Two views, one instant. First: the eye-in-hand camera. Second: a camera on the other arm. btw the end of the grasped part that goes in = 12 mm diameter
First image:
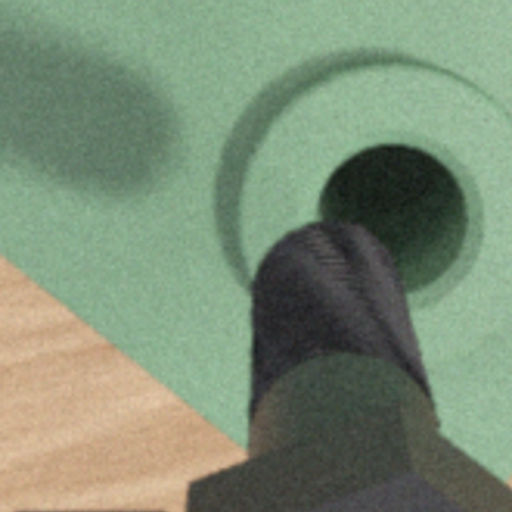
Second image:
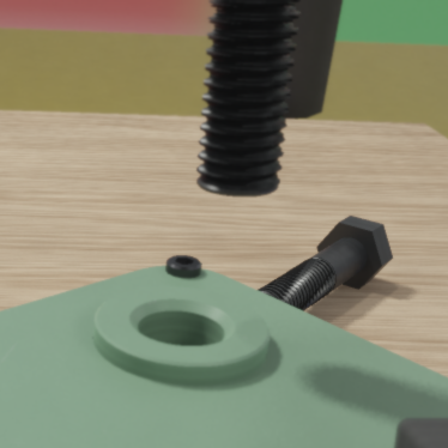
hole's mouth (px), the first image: (391, 224)
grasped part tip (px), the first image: (327, 294)
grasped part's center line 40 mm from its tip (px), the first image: (350, 494)
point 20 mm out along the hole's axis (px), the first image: (398, 279)
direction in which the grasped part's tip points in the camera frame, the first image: [-0.05, -0.41, 0.91]
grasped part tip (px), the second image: (237, 186)
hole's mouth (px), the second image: (182, 321)
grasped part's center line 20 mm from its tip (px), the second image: (252, 32)
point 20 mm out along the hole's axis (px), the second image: (196, 194)
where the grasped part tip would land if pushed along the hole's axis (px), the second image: (217, 323)
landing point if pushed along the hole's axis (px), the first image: (329, 233)
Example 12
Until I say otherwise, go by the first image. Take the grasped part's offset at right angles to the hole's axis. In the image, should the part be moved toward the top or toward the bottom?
Top
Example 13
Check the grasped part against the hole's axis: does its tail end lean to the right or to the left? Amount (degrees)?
right, 2°
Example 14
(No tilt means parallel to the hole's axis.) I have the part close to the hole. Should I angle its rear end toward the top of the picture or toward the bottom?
Top
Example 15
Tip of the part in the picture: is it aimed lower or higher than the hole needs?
higher
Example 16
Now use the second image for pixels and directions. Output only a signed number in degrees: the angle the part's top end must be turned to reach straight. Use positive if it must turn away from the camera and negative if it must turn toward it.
-2
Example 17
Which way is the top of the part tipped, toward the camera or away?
away
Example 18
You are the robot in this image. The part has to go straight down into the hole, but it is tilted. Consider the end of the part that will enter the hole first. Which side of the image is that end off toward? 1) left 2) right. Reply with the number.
2
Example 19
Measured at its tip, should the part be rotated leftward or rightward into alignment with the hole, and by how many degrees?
Leftward, 2°
